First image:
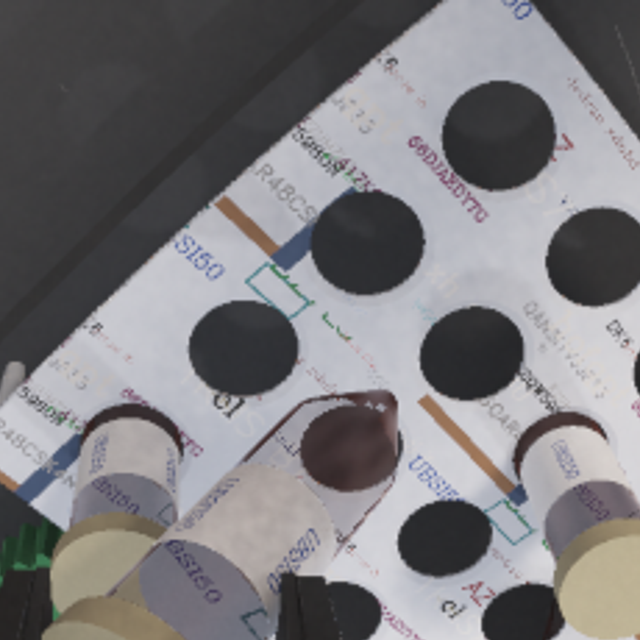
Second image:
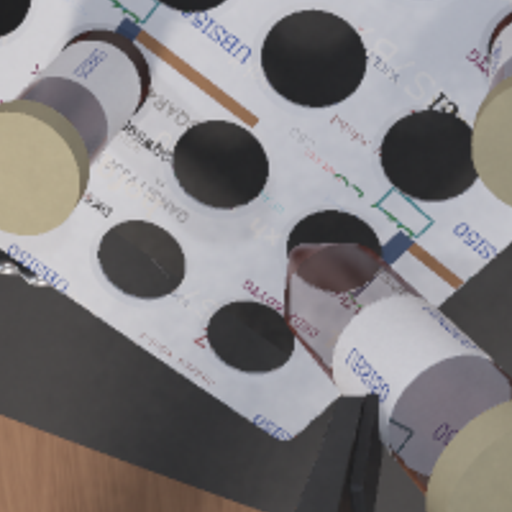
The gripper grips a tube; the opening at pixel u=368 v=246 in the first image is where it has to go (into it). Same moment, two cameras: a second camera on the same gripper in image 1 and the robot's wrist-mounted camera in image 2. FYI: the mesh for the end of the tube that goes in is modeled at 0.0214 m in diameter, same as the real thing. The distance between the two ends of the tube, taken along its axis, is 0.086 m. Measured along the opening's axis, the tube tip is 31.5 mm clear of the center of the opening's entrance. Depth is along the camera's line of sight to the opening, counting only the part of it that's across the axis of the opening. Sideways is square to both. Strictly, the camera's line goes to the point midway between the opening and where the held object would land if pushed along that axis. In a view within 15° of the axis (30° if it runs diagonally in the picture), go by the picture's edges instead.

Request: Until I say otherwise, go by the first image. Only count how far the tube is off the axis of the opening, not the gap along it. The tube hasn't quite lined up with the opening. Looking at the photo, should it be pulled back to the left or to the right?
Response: It should be pulled back to the right.

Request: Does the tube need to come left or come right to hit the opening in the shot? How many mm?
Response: Right, 6.0 mm

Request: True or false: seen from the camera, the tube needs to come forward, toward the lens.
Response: True

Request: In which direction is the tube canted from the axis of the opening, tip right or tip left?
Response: right

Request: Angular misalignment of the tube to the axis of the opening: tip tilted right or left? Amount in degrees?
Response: right, 30°
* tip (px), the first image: (384, 401)
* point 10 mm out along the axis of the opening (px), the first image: (375, 265)
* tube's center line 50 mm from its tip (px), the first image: (249, 551)
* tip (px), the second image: (300, 256)
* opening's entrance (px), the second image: (333, 254)
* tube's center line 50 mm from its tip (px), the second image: (411, 374)
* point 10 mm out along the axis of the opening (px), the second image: (327, 277)
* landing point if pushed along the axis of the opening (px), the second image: (324, 186)
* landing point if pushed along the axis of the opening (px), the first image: (363, 327)

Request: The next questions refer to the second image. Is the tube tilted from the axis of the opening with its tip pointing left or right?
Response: left

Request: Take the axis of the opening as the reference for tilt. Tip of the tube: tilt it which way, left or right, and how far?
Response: 28° to the right
